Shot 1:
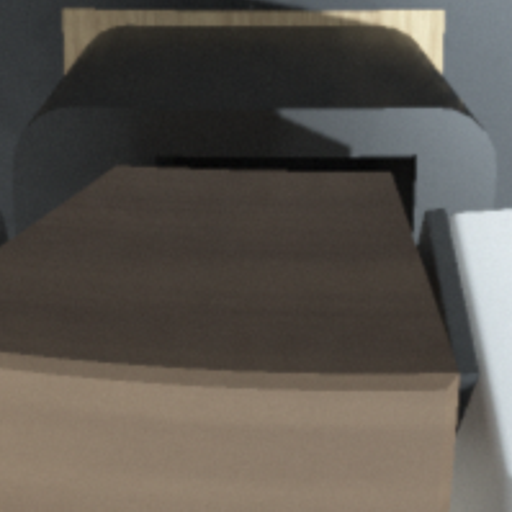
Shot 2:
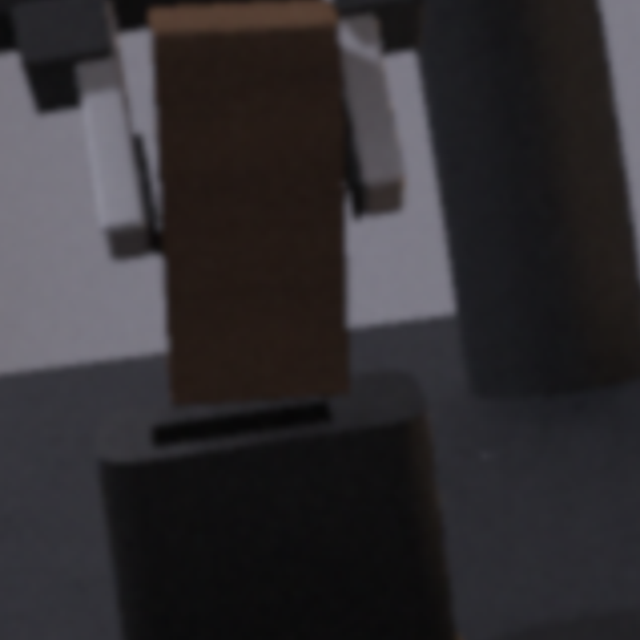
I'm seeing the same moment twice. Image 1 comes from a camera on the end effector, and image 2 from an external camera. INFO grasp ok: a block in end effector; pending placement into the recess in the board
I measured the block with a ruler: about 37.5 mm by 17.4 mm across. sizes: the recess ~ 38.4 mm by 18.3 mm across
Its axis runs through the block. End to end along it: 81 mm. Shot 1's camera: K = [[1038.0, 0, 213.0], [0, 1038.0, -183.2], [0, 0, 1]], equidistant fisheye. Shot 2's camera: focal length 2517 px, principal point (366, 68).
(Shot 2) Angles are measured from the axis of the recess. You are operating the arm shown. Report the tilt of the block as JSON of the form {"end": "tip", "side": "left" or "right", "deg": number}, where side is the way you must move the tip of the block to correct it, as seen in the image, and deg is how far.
{"end": "tip", "side": "right", "deg": 5}

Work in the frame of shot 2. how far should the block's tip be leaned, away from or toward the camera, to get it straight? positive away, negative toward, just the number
-10°

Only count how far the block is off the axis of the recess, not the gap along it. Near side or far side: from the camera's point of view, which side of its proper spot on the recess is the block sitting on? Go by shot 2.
Near side

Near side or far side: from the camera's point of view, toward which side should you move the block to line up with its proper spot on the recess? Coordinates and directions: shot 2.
Far side

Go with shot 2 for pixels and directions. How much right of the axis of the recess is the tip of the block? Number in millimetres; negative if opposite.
4.5

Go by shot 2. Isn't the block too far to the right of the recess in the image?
Yes
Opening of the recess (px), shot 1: (282, 215)
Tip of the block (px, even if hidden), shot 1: (251, 231)
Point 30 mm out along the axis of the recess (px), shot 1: (289, 307)
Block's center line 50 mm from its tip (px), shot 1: (208, 345)
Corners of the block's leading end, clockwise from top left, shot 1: (123, 171), (384, 177), (380, 287), (122, 278)
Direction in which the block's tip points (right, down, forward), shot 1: [0.11, 0.18, 0.98]
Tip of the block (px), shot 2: (258, 385)
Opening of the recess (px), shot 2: (241, 423)
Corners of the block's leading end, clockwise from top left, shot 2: (172, 375), (339, 364), (346, 395), (174, 407)
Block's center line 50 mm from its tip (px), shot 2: (249, 160)
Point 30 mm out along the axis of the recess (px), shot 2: (223, 285)
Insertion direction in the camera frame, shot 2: [0.12, 0.98, 0.14]
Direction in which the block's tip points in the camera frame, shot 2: [0.02, 0.95, 0.30]
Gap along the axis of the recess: 7.8 mm
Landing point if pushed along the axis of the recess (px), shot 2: (263, 421)
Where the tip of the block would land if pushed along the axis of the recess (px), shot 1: (251, 211)
